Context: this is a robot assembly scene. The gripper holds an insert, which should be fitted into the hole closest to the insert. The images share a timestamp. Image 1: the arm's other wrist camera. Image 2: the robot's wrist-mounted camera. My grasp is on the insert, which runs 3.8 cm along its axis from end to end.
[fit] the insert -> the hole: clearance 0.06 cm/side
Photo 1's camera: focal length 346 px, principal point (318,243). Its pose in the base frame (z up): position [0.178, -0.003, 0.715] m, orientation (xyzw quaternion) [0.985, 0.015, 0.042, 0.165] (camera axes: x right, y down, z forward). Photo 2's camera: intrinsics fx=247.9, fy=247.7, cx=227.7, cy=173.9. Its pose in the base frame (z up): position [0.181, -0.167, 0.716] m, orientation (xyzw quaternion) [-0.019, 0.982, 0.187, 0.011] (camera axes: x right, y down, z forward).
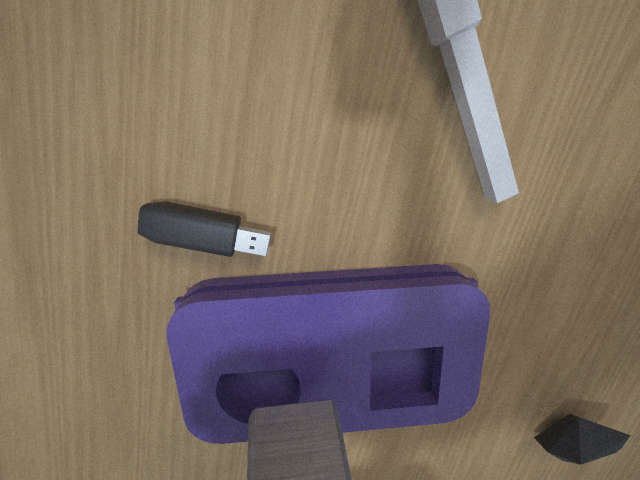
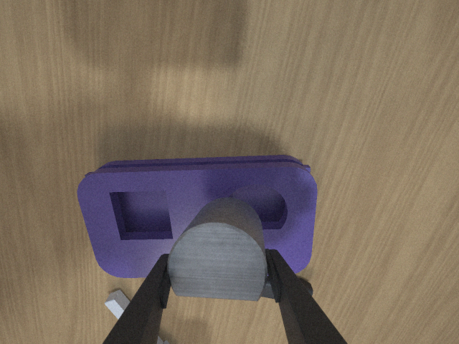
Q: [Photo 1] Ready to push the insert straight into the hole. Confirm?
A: No. Tilt the insert's rear end 4.9° left and 14.5° closer to the camera, pivoting on its leading end. Move the insert 13.3 mm left and 1.8 mm farther from the camera. Then guide it straight in.
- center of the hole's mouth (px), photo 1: (258,391)
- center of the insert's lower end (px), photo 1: (293,416)
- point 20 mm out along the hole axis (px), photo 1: (254,435)
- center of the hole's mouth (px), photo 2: (255,213)
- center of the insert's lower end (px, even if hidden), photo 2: (228,230)
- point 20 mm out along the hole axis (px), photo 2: (258,237)
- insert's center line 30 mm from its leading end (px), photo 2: (219,260)
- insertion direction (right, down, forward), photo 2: [0.03, -0.37, 0.93]
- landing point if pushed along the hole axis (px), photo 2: (228,214)
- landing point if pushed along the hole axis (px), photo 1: (293,388)

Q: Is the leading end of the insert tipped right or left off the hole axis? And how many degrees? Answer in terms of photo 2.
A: right, 3.1°

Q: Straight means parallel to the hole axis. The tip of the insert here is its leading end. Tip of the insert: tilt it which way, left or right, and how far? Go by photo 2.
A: 3.1° to the left
